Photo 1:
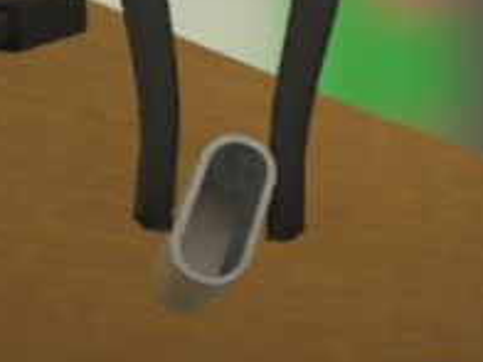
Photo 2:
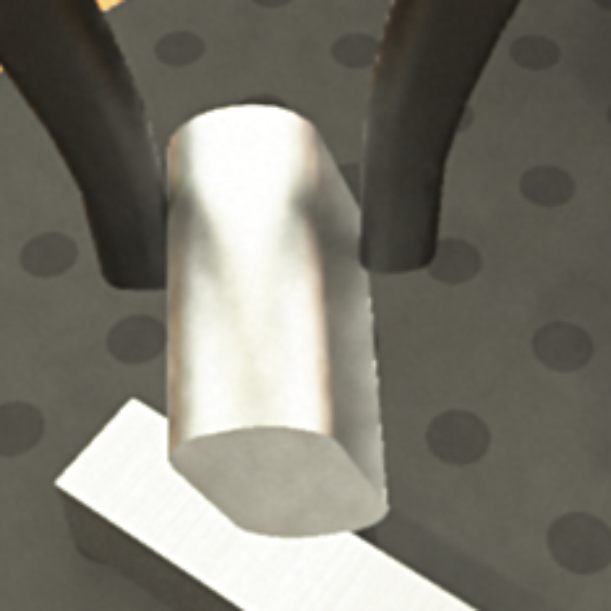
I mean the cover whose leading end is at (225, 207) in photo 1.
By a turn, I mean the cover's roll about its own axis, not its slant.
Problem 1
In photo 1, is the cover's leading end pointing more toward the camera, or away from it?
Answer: toward
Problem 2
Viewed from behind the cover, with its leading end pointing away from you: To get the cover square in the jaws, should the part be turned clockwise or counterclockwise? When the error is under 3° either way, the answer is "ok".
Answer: clockwise
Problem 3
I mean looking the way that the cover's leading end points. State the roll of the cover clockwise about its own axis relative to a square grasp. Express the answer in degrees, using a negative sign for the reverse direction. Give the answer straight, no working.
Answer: -15
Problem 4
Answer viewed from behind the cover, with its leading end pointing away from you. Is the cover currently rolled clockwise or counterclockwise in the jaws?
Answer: counterclockwise
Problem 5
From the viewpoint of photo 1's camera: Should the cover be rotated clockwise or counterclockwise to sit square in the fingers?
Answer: counterclockwise
